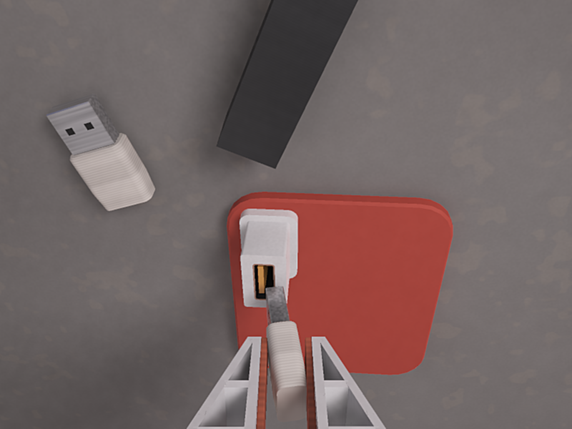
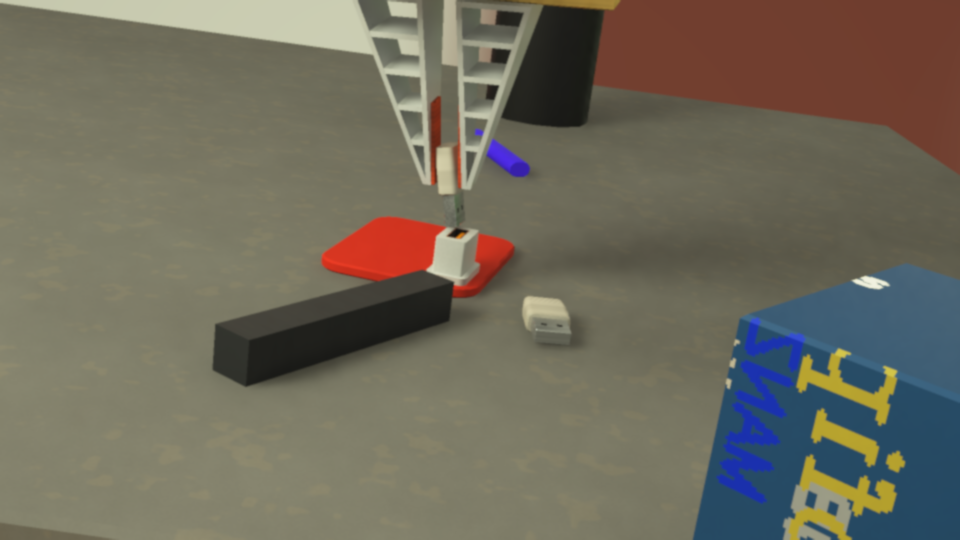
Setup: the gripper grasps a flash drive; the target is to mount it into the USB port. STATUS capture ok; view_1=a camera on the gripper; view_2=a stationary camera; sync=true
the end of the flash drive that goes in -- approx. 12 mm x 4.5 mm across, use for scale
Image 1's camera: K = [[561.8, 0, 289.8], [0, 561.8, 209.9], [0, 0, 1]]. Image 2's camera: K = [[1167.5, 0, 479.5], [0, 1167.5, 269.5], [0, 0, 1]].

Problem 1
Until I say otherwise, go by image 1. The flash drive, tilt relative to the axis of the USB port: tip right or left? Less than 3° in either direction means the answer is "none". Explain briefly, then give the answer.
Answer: Tip at x=274, y=302
20 mm back along its center line: x=286, y=368
If it were straight, that would be at x=267, y=367
The difference has a component of 18.8 px right
At about 4.35 px/mm, that's 18.8 / 4.35 = 4.3 mm
Its back end leans asin(4.3 / 20) = 12° that way, so its tip points left
Final answer: Left

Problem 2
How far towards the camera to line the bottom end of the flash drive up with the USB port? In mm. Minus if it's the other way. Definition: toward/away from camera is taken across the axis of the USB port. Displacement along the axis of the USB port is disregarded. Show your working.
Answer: Image 1: tip at x=274, y=302, USB port at x=264, y=282
Image 2: tip at x=455, y=224, USB port at x=458, y=233
Let g be the gap along the axis, d the offset away from image 1's camera, and s the offset to the right in image 1
s ≈ 3.3 mm
In image 1 it looks 4.6 mm out along the axis: 0.72 g + 0.69 d - 0.01 s = 4.6
In image 2 it looks 3.3 mm out along the axis: 0.96 g + 0.26 d + 0.1 s = 3.3
Solving: g = 1.8 mm, d = 4.9 mm
Final answer: 4.9

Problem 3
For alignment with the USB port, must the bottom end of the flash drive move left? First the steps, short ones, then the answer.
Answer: Tip at x=274, y=302, USB port at x=264, y=282
Gap along the axis ≈ 1.8 mm
Pushed straight in, it lands at x=275, y=296
Its miss has a component of 12.8 px right
Scale that way ≈ 3.89 px/mm
Offset = 12.8 / 3.89 = 3.3 mm
Final answer: Yes

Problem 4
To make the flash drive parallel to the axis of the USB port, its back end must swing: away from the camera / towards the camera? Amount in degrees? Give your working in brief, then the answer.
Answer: Tip at x=274, y=302
20 mm back along its center line: x=286, y=368
If it were straight, that would be at x=267, y=367
The difference has a component of 0.1 px away from the camera
At about 2.63 px/mm, that's 0.1 / 2.63 = 0.0 mm
Its back end leans asin(0.0 / 20) = 0° that way
Final answer: 0°
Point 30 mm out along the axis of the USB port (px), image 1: x=250, y=384
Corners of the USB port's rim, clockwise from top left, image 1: x=253, y=264, x=273, y=265, x=274, y=299, x=255, y=298
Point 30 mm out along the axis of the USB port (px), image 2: x=468, y=153
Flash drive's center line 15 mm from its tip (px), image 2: x=452, y=183
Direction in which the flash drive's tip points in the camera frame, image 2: [0.07, 0.97, 0.23]
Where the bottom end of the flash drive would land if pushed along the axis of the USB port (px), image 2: x=454, y=228

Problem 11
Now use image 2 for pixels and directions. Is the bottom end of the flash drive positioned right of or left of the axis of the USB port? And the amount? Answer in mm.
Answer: 1.4 mm left
